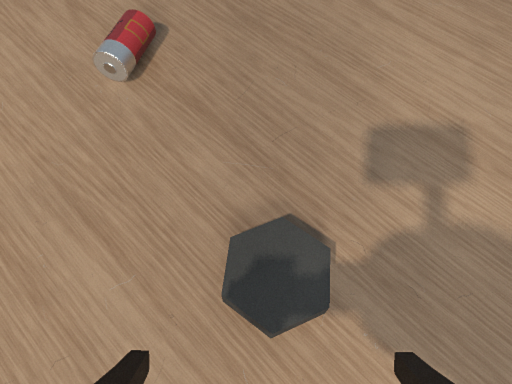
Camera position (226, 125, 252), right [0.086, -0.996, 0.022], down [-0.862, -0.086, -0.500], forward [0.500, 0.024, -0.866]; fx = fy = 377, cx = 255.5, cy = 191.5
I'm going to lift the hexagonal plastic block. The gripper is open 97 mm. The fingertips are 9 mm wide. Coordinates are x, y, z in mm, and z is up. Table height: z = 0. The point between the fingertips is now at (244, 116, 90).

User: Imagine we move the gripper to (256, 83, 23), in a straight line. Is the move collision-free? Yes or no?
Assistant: Yes
